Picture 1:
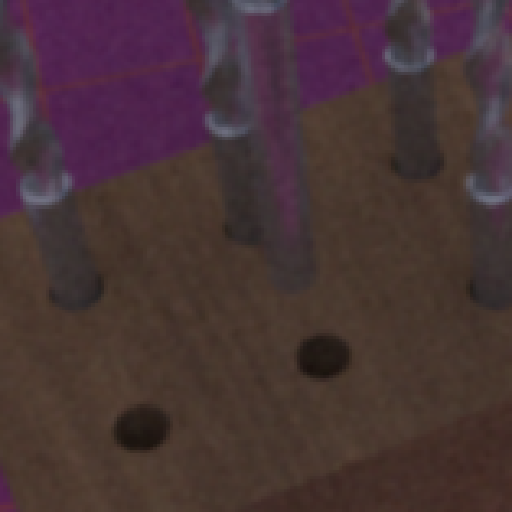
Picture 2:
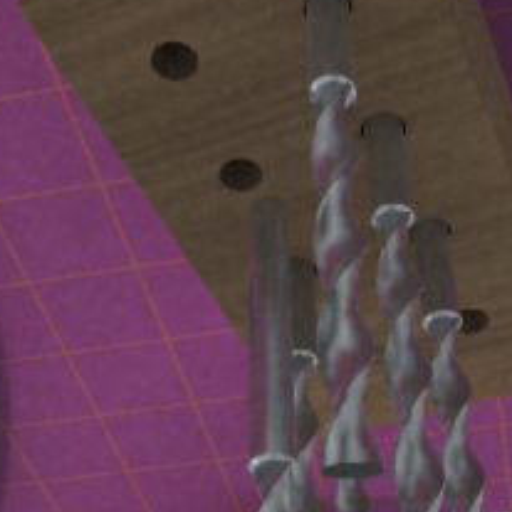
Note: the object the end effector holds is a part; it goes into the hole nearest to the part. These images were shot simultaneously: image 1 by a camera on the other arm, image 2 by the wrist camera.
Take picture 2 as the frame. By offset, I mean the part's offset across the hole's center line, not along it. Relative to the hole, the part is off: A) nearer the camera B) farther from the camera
A
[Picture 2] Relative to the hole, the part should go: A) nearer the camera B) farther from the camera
B
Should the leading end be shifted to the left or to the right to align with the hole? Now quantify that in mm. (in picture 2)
left, 3 mm
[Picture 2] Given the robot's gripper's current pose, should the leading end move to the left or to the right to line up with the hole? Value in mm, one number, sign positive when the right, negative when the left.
-3
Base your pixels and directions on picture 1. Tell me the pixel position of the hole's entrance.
[323, 356]
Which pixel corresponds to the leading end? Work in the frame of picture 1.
[293, 277]
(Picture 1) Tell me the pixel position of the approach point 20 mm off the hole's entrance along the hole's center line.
[297, 187]
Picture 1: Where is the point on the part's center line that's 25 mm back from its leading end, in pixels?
[264, 35]
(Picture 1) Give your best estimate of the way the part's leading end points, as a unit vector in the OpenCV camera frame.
[-0.02, 0.59, 0.81]
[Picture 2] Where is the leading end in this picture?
[267, 208]
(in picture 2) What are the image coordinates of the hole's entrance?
[241, 175]
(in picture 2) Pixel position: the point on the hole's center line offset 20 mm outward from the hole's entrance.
[235, 325]
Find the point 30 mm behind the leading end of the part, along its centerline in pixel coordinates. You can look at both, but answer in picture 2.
[273, 482]
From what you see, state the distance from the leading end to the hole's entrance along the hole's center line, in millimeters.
7 mm
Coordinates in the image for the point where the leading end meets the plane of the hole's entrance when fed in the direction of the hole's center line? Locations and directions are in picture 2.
[267, 162]
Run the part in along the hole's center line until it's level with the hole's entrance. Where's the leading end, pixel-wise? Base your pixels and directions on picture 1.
[302, 330]
